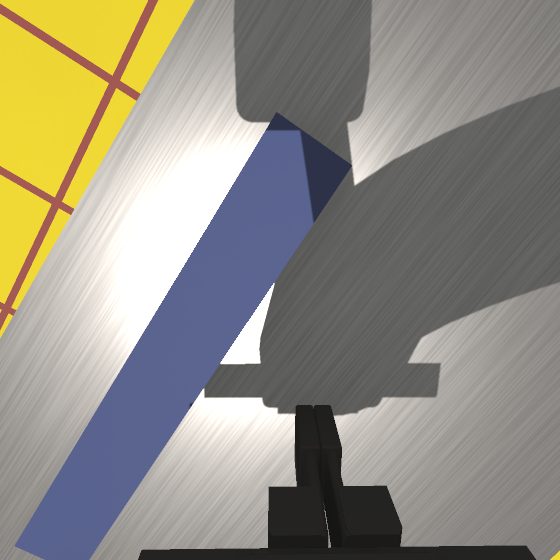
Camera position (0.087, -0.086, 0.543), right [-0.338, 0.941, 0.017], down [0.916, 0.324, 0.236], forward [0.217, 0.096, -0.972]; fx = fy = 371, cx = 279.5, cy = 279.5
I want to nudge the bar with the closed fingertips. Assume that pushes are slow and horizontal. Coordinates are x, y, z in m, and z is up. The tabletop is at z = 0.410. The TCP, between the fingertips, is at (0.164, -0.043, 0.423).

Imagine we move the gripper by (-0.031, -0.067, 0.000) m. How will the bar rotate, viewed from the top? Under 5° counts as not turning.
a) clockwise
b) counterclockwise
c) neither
b

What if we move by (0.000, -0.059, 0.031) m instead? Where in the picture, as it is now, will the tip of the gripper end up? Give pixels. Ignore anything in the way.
(124, 442)

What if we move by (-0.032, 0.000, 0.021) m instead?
(358, 387)

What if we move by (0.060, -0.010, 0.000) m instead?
(235, 547)

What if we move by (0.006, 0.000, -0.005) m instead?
(304, 437)

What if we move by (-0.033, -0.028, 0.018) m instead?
(271, 352)
